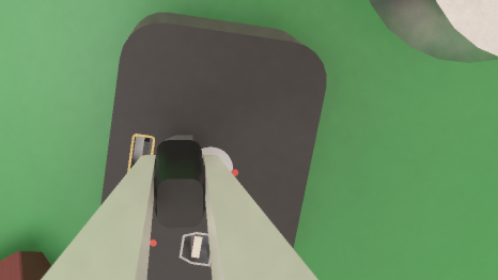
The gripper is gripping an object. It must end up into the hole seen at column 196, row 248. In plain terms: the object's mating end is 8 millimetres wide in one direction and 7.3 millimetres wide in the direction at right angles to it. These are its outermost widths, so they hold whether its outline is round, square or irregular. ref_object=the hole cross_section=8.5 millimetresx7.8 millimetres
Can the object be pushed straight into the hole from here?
Not yet. Roll the object 8 degrees clockwise, as seen from its tail end. Shift the object 4 mm right and 30 mm away from the camera. Then guide it straight in.
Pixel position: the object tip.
(178, 149)
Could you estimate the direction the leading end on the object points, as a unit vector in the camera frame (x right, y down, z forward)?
[-0.01, -0.23, 0.97]
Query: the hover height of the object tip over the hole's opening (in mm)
3
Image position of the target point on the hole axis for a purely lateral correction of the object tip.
(197, 253)
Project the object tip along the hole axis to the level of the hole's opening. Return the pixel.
(178, 146)
